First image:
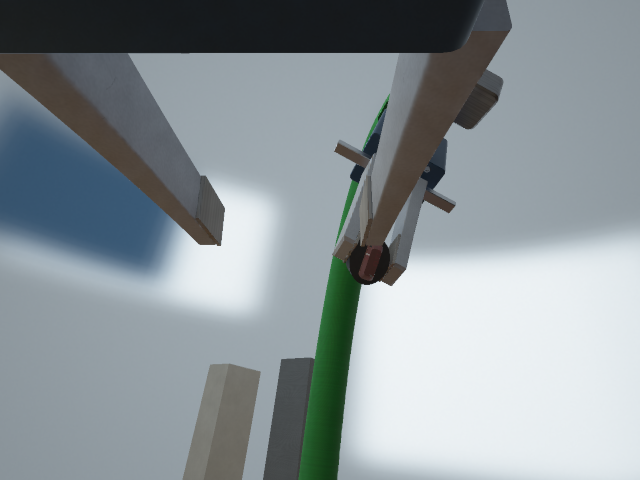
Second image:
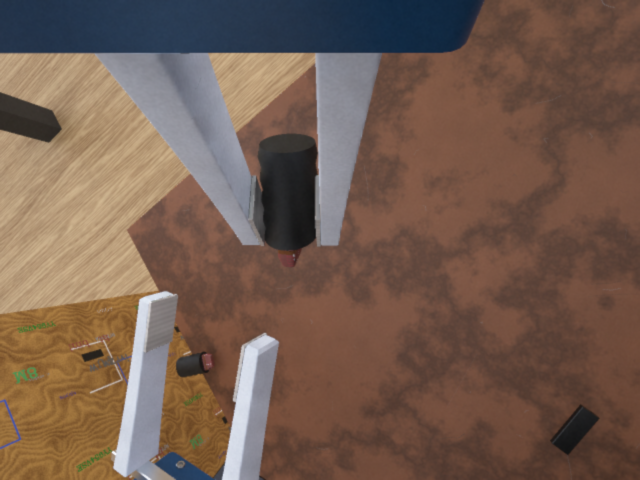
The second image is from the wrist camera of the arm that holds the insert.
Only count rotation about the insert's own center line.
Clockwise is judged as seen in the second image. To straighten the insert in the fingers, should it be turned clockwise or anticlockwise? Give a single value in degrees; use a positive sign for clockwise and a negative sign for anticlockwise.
-9.4
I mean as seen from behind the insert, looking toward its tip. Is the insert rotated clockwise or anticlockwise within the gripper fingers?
clockwise
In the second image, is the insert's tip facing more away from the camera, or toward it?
away
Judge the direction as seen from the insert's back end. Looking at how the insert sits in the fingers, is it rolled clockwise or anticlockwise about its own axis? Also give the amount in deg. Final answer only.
9.4 degrees clockwise
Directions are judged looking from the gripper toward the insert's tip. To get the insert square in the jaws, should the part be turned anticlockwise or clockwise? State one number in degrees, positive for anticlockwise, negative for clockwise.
9.4
